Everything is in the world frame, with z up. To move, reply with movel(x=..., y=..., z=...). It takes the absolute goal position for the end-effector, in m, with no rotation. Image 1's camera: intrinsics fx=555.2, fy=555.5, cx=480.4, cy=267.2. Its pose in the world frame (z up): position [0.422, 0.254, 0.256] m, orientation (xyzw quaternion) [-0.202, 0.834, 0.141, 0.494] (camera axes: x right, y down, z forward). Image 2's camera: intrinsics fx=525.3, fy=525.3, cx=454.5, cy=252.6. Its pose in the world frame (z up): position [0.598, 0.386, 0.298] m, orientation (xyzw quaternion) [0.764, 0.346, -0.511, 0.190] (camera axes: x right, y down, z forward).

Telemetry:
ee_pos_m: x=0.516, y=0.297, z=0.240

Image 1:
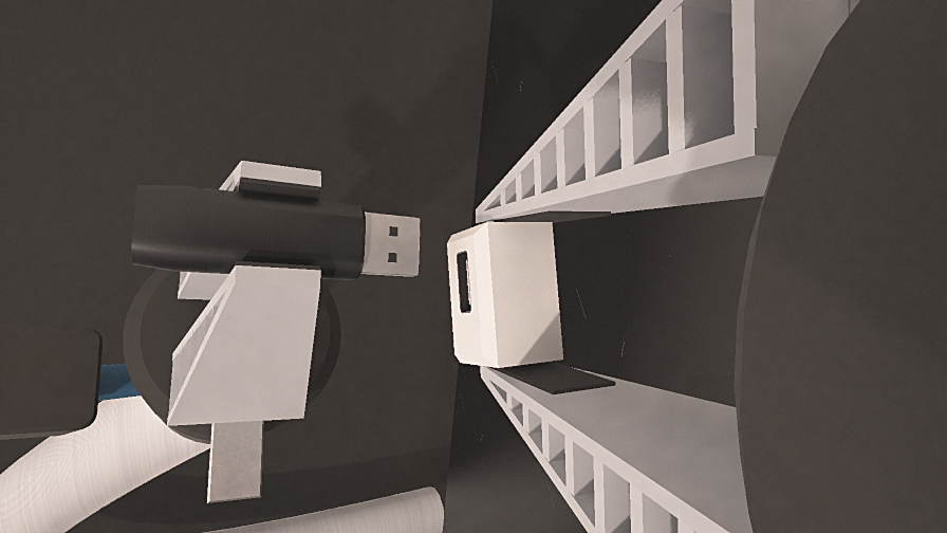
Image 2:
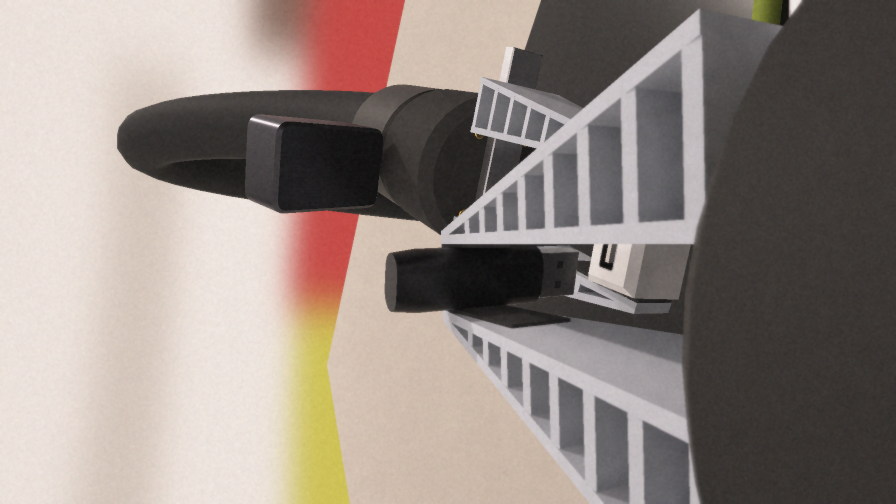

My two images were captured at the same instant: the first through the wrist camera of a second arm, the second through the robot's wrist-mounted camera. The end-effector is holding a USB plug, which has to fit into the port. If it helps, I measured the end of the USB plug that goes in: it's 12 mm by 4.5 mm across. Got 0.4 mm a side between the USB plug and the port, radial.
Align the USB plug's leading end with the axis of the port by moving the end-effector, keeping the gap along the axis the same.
movel(x=0.512, y=0.304, z=0.240)

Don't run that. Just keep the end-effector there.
movel(x=0.516, y=0.297, z=0.240)
